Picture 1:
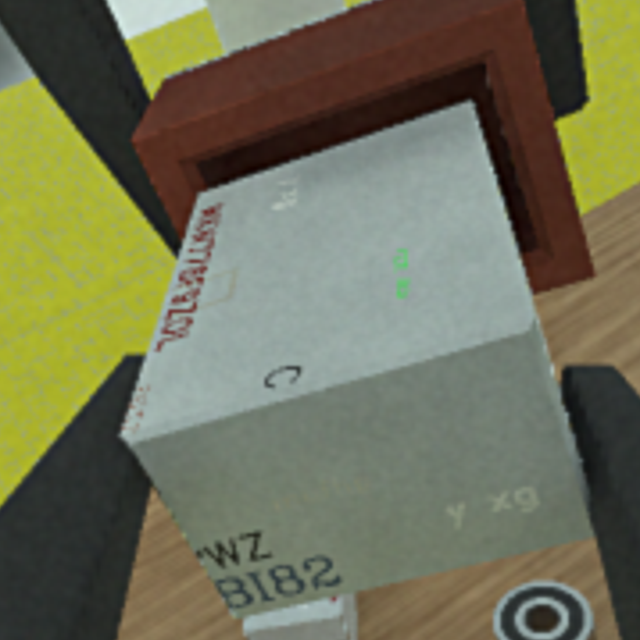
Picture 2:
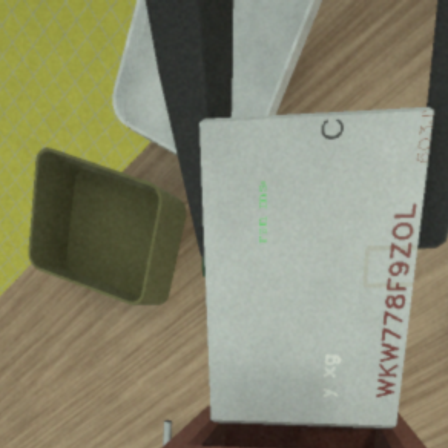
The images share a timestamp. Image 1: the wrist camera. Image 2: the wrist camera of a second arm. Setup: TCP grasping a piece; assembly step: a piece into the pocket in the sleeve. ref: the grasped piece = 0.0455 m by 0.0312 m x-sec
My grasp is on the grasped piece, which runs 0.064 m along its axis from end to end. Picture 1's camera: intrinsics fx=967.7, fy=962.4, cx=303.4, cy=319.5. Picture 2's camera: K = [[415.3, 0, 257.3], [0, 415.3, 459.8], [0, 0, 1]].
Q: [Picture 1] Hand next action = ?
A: It's lined up and straight, so guide it straight in.
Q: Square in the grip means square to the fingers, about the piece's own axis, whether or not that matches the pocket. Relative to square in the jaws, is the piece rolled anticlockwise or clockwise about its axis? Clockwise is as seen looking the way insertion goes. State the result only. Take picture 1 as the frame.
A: Anticlockwise
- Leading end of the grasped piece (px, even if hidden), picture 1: [363, 229]
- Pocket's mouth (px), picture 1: [370, 211]
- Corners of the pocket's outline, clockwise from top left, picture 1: [193, 167], [485, 64], [541, 254], [273, 335]
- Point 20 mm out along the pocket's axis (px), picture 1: [371, 269]
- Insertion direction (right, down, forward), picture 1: [0.05, -0.53, 0.84]
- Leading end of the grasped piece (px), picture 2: [302, 411]
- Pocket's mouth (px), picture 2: [297, 428]
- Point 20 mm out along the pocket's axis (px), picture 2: [299, 356]
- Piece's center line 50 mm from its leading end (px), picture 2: [310, 208]
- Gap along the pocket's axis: 4.8 mm
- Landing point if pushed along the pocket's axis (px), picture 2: [302, 427]
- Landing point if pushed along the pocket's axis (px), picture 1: [363, 216]
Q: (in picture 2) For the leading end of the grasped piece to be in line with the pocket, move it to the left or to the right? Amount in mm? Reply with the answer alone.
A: Left, 1.4 mm
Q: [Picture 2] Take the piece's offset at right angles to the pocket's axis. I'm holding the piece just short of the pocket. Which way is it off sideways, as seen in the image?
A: Right.
